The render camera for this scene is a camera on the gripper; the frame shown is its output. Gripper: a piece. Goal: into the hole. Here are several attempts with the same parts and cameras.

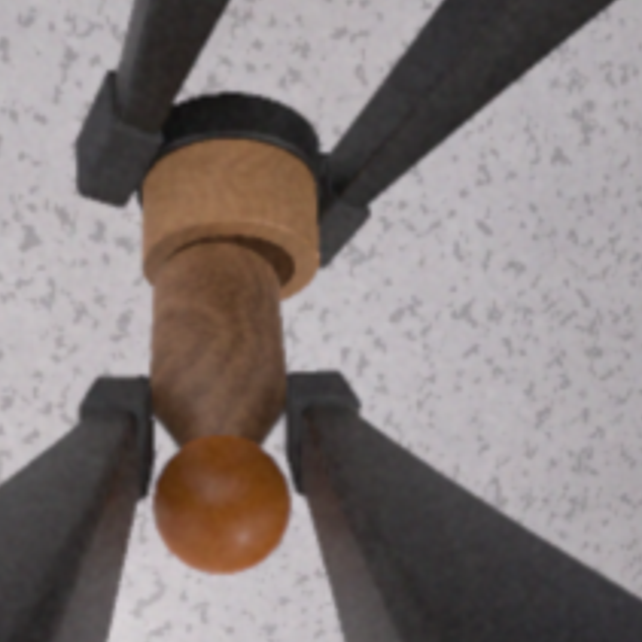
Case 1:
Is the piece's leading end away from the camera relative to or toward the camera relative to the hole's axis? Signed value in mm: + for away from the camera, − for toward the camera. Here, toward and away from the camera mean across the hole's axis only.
1
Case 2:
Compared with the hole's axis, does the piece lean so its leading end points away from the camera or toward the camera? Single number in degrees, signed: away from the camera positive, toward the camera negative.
18
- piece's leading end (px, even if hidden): (216, 291)
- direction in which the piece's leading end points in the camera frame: [-0.03, -0.79, 0.61]

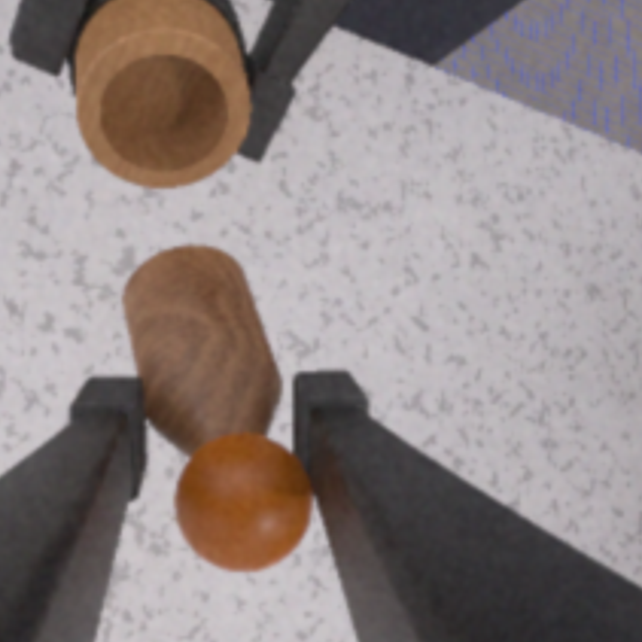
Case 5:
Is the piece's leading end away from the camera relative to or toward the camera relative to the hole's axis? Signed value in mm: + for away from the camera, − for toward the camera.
17
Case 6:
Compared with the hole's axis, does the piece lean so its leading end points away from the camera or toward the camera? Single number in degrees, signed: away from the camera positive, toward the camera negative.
0
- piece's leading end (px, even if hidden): (184, 293)
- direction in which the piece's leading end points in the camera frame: [-0.22, -0.77, 0.59]

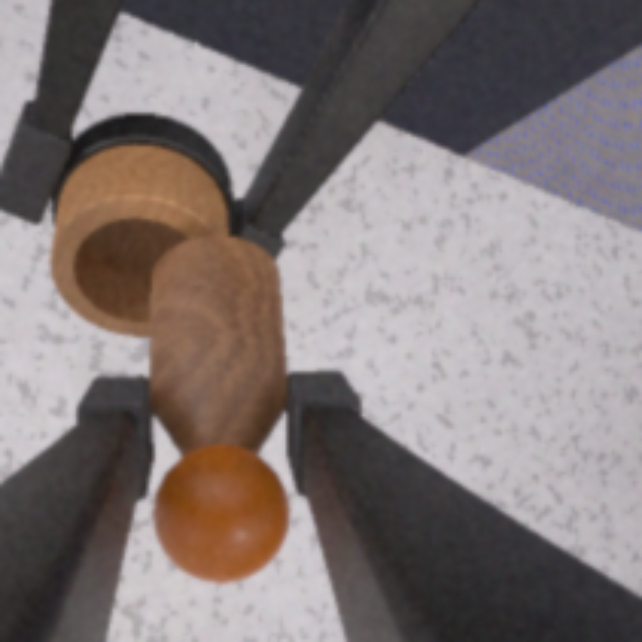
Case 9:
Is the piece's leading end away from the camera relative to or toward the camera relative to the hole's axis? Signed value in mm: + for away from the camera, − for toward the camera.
-2
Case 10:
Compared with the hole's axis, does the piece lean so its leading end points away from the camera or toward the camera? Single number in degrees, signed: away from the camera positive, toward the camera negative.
-9
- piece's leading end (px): (216, 280)
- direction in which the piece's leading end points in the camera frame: [-0.02, -0.86, 0.52]

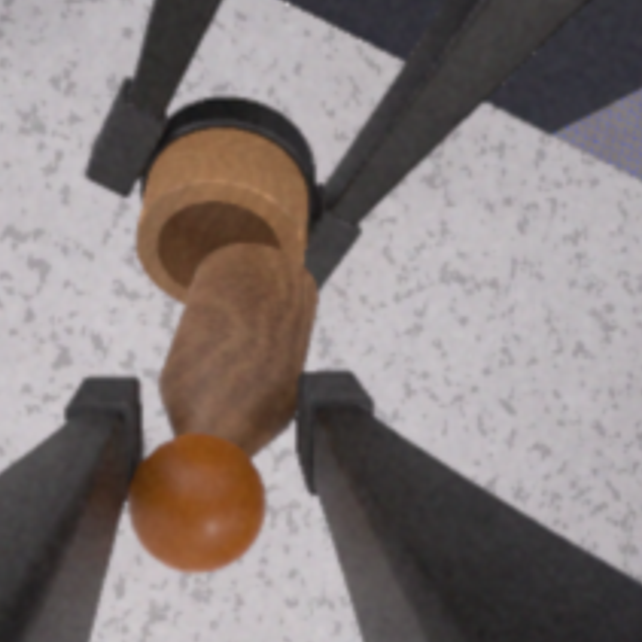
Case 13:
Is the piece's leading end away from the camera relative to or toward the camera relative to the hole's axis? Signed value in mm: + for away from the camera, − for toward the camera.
-1
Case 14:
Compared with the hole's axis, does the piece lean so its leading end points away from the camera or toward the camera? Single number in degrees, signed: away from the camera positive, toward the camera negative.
-1
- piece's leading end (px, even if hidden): (256, 292)
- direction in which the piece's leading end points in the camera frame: [0.21, -0.78, 0.59]

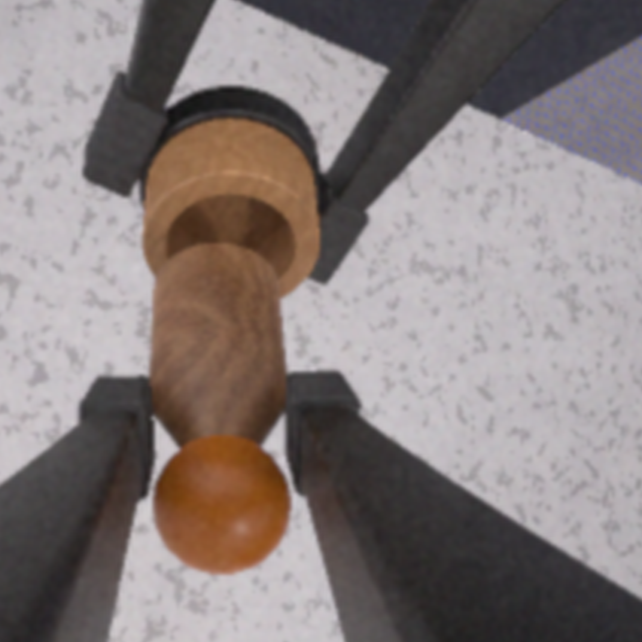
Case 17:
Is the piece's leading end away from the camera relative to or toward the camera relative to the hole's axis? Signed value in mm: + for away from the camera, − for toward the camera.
4
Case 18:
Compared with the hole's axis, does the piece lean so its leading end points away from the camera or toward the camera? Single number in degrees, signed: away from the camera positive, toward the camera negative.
0
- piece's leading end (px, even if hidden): (216, 291)
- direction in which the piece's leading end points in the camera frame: [-0.03, -0.79, 0.61]

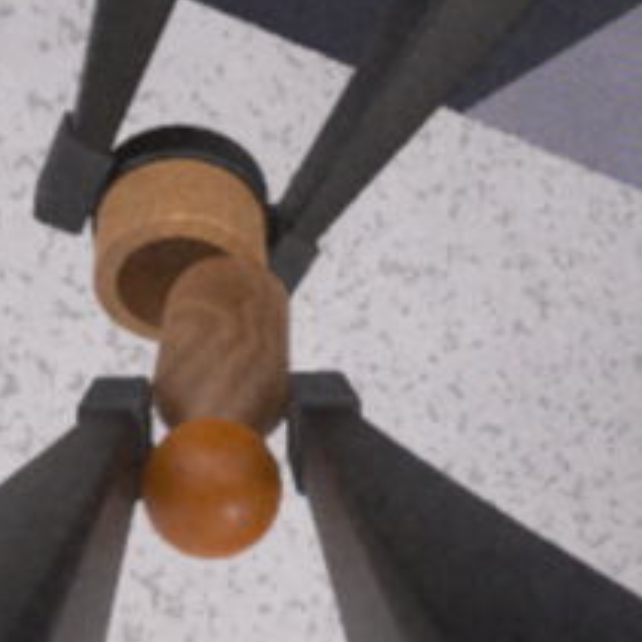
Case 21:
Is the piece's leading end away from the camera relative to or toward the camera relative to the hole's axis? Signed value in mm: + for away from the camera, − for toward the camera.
3
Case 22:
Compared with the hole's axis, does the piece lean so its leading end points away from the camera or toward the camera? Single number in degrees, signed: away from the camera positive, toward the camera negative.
11
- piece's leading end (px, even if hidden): (228, 309)
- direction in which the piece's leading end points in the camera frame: [0.05, -0.68, 0.73]
